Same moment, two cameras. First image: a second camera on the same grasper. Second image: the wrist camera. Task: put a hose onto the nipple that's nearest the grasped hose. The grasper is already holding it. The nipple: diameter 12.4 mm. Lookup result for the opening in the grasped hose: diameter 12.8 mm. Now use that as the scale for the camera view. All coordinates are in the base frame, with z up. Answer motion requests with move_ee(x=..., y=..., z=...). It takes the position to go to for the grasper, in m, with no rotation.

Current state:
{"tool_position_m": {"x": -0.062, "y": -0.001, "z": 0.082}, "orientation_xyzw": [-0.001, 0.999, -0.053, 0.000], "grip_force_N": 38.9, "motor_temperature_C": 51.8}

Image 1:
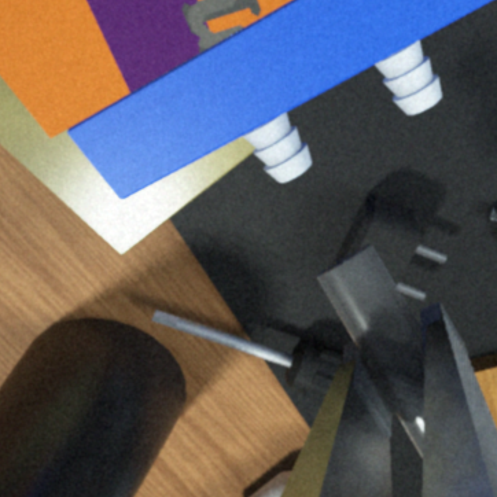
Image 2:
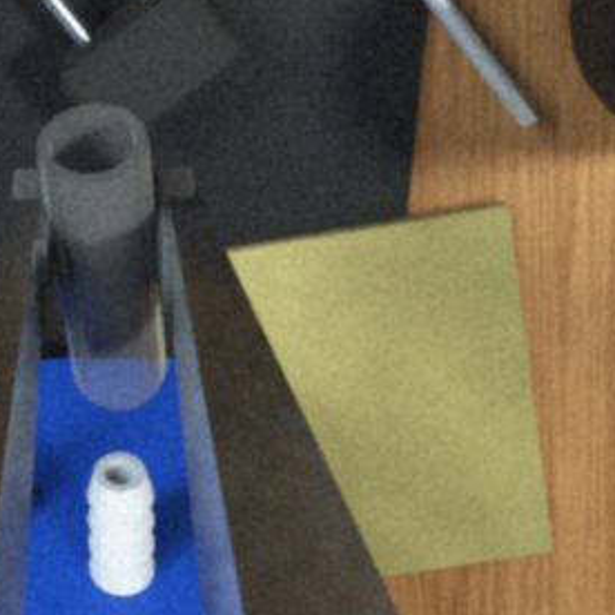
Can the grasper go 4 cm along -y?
move_ee(x=-0.062, y=-0.041, z=0.082)
